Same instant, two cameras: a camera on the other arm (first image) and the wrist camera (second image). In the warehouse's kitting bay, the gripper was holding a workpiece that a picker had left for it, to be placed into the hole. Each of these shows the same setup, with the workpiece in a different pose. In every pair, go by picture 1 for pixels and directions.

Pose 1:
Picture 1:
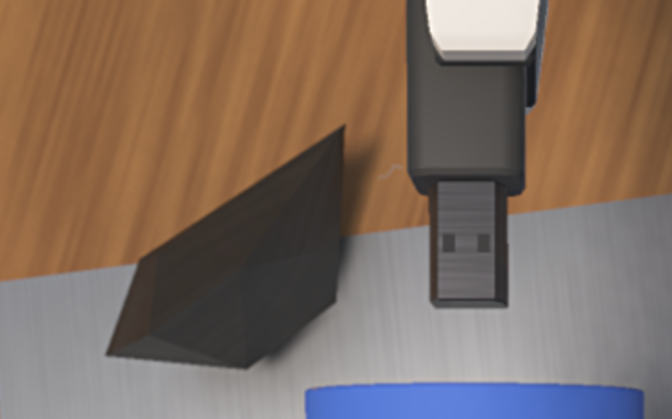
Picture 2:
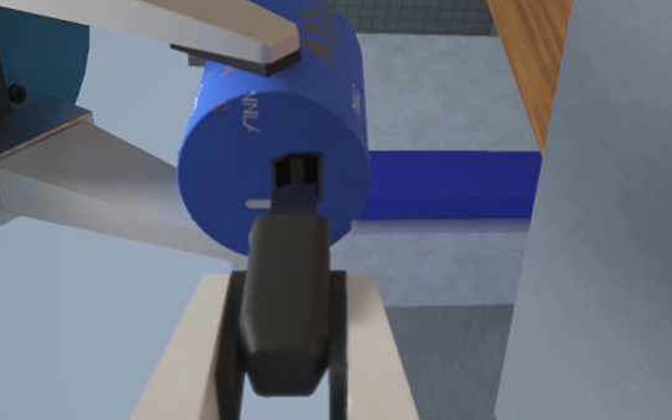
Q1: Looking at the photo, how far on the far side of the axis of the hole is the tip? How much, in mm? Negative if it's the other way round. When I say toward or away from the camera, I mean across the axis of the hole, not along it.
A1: 0.0

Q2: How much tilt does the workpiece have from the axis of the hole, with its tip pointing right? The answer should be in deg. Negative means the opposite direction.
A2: 0

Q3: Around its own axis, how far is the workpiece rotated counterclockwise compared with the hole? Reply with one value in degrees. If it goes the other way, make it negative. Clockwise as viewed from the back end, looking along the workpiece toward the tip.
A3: 0

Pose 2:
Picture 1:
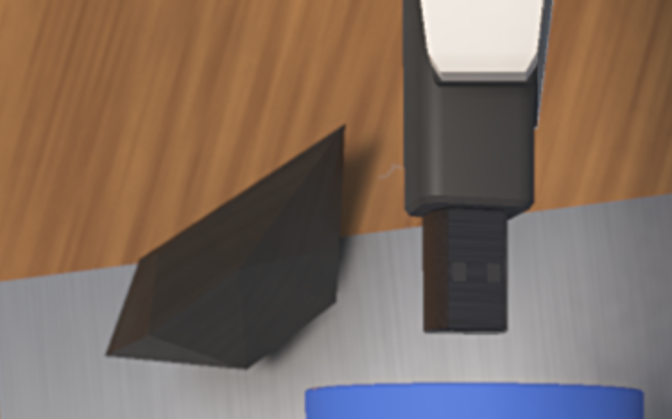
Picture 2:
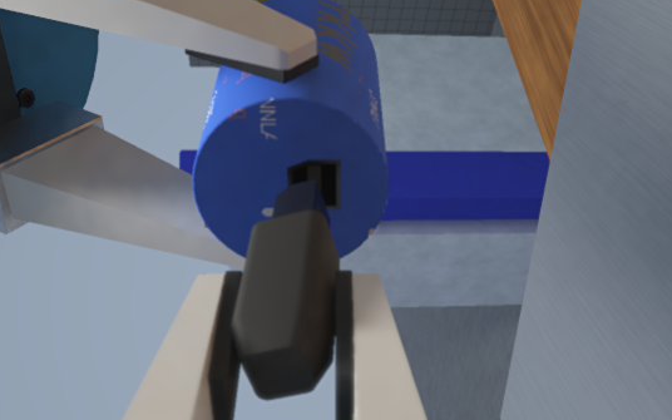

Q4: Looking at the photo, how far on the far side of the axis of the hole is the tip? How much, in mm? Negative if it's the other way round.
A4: -1.9

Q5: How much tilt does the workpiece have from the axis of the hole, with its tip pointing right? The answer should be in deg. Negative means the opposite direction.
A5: 0

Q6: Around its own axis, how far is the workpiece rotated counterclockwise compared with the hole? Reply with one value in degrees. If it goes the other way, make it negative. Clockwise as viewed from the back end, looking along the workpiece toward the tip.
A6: 17

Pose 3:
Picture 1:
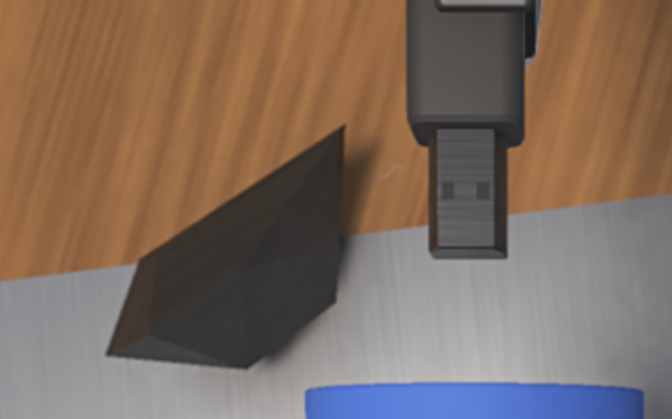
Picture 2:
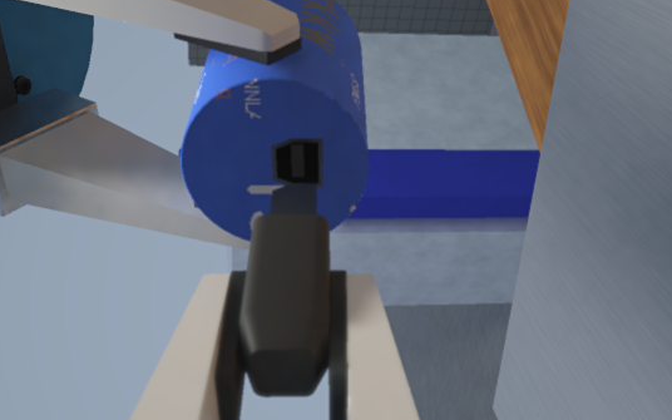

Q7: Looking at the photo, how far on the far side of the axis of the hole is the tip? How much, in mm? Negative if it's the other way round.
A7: 0.1

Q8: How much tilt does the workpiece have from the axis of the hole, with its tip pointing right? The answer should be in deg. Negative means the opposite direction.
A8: 0

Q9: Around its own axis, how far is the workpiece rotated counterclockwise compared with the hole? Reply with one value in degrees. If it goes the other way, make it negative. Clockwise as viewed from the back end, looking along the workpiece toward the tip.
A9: 0

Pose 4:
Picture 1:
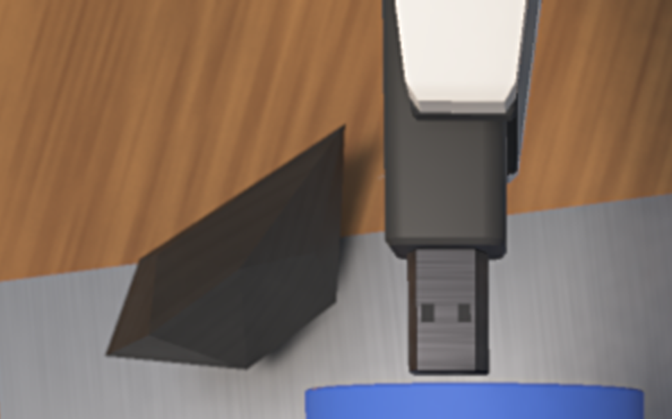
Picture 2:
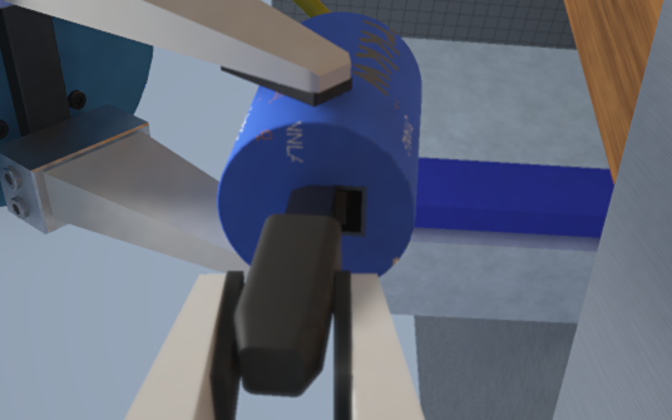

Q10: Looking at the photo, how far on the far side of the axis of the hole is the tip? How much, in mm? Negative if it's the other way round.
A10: -3.9

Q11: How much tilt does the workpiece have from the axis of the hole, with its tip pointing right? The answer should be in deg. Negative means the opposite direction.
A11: 0

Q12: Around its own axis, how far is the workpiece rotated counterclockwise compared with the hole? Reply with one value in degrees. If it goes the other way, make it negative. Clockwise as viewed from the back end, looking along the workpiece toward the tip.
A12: 1

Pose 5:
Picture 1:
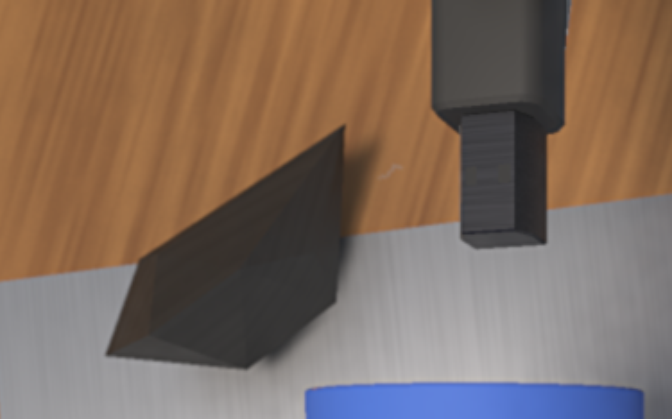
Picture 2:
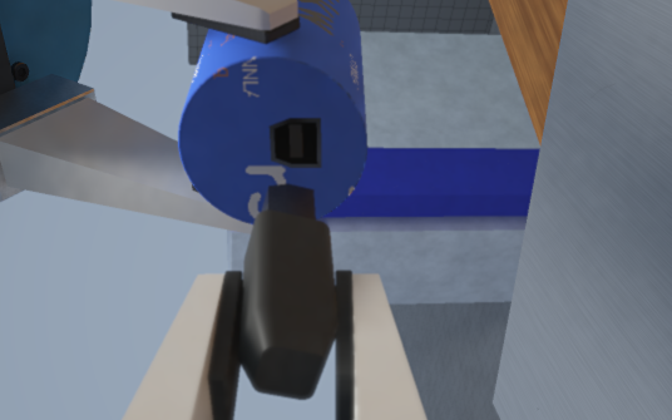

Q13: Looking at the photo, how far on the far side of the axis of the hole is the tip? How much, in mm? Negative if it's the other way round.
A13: -1.3

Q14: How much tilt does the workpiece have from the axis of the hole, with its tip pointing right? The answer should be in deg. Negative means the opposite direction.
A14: 0

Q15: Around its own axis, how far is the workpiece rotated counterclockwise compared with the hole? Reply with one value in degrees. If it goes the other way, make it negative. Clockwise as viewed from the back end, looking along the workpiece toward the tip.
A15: -17

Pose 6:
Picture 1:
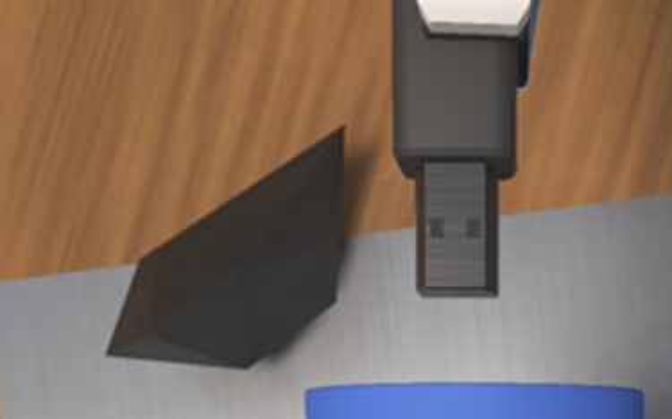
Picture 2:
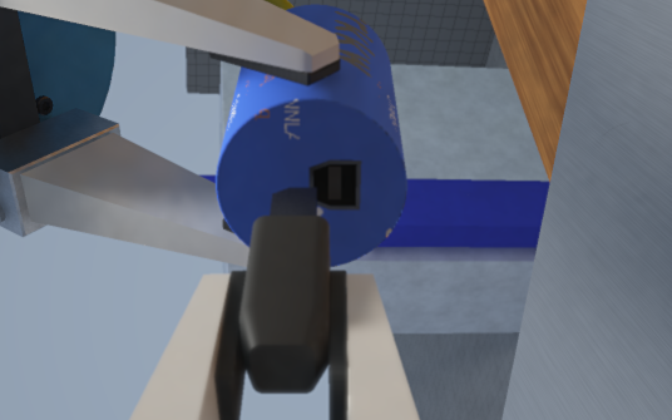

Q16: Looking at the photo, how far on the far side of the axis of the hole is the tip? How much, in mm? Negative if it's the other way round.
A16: -6.5

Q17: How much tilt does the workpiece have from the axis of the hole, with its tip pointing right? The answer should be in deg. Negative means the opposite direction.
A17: 0

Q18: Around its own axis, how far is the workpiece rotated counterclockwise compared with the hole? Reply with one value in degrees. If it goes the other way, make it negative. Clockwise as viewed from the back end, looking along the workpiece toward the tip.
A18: 1
